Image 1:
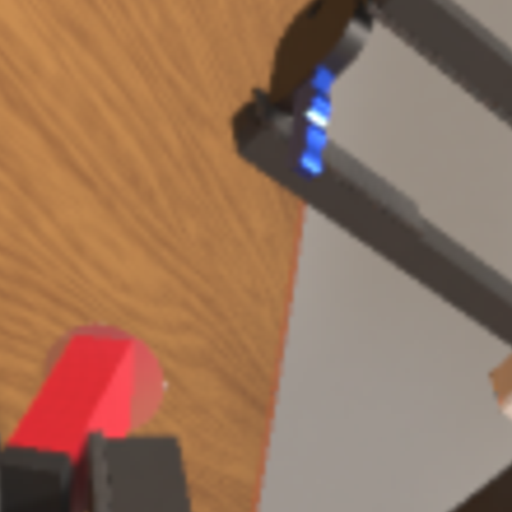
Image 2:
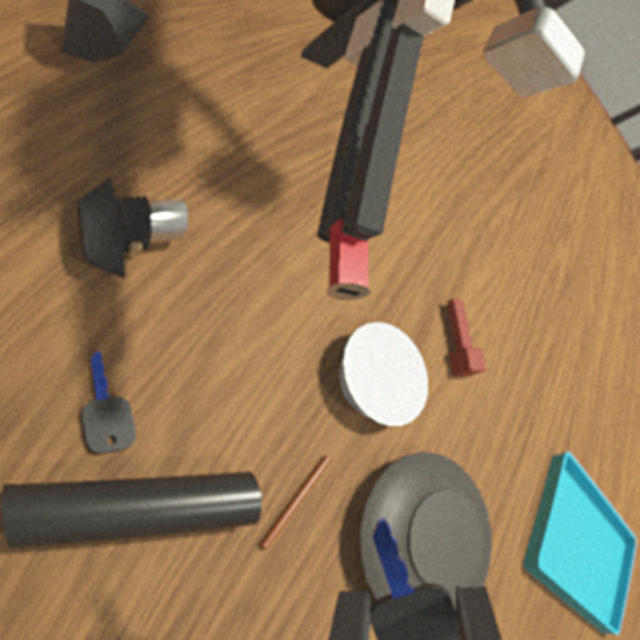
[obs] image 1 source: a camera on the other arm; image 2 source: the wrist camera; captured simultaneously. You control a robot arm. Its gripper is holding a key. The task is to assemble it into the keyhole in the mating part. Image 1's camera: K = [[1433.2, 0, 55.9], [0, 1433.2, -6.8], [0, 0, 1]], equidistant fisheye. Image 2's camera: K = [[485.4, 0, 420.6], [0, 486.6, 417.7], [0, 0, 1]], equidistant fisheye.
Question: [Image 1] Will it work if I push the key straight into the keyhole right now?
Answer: No. Swing the key's rear end 9° right and 19° to the far side, pivoting on its leading end. Turn it 38° clockwise, as seen from its rear end. Shift the key 11.7 mm left and 4.3 mm to the far side. Then push it straight in.
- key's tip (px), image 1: (305,172)
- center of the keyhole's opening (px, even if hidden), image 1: (103,379)
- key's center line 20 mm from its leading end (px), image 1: (316,83)
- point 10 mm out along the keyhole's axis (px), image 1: (127,335)
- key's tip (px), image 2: (381,520)
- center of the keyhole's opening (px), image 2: (348,291)
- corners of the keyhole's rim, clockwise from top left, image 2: (334,291), (340,286), (362,292), (355,296)
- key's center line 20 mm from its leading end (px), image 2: (404,590)
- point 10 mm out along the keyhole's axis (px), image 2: (348,324)
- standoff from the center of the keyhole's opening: 63.1 mm
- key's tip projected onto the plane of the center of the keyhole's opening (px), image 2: (374,276)
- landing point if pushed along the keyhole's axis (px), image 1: (225,394)
